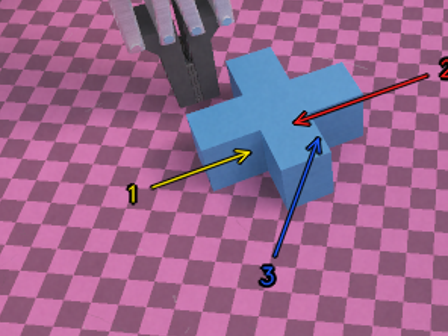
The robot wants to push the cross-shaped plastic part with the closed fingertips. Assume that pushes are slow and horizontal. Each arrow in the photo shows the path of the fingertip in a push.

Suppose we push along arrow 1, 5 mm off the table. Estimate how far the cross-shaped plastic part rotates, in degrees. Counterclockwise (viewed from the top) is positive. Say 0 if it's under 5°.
0

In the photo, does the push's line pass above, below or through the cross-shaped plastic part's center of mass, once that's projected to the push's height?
Through it

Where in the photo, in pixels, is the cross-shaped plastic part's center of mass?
(278, 125)

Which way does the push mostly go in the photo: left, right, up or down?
right
